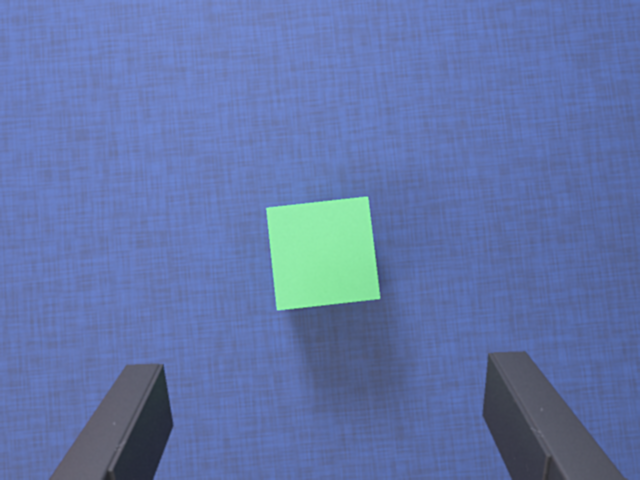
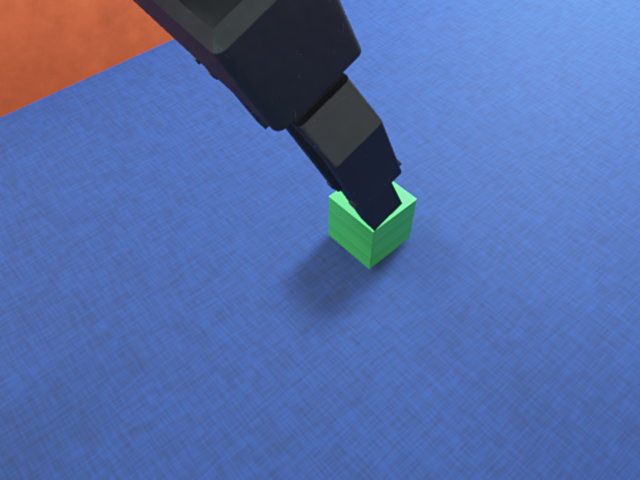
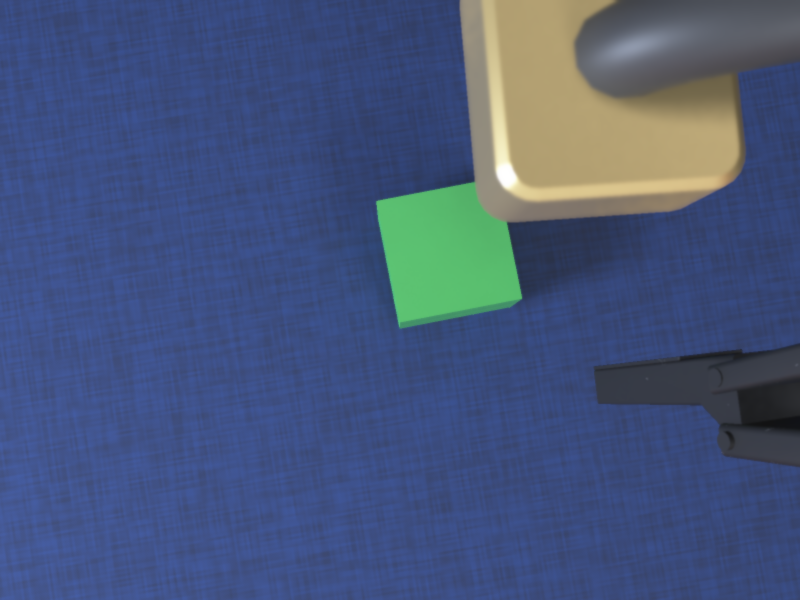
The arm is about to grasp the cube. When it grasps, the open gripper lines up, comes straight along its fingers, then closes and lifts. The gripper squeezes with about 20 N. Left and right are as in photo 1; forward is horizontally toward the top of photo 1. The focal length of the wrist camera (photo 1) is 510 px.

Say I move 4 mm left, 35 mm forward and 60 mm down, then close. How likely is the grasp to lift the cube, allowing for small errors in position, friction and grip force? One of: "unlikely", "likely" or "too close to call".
too close to call

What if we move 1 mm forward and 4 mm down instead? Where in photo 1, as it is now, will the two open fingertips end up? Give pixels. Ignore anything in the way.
(173, 387) and (480, 377)

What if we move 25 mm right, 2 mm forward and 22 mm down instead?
(266, 374) and (540, 365)

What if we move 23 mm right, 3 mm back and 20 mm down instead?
(259, 392) and (536, 382)

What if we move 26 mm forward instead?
(171, 300) and (482, 290)

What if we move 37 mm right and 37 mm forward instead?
(300, 262) and (610, 251)

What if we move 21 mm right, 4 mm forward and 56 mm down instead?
(266, 353) and (492, 345)

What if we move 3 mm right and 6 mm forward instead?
(178, 374) and (493, 363)
